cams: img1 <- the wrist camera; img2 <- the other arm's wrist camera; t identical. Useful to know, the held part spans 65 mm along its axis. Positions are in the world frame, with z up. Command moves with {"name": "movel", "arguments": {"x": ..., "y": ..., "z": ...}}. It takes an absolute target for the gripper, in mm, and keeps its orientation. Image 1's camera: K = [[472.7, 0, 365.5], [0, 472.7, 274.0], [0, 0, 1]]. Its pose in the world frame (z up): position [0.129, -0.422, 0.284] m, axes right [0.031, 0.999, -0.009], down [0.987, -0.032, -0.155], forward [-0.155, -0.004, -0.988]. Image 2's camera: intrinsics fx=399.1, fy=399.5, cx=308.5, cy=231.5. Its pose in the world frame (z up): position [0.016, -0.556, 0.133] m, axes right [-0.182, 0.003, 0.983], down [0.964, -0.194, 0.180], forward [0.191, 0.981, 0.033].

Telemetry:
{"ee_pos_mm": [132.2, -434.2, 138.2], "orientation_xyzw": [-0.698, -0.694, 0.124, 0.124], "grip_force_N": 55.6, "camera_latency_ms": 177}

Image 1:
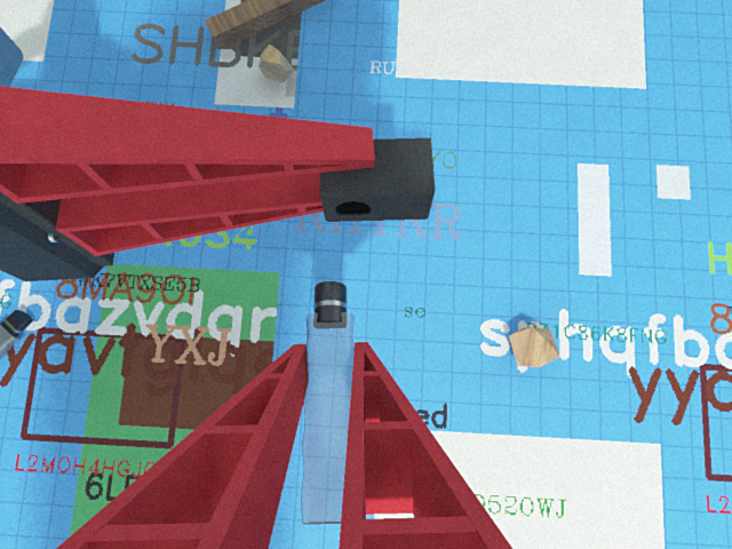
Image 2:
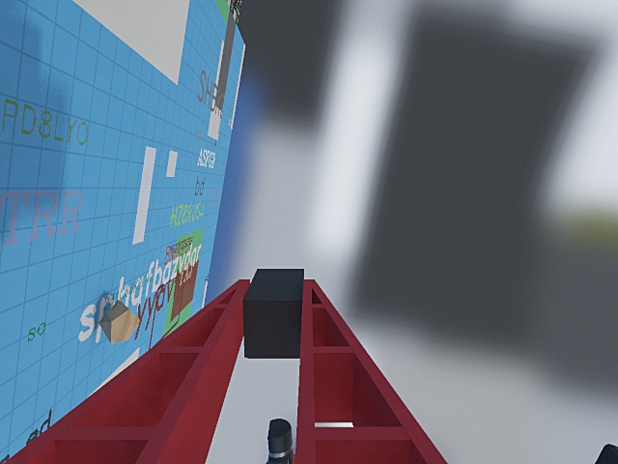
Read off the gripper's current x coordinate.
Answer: 132.2 mm
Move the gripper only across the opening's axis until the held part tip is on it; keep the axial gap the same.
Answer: {"name": "movel", "arguments": {"x": 132.3, "y": -426.8, "z": 137.6}}
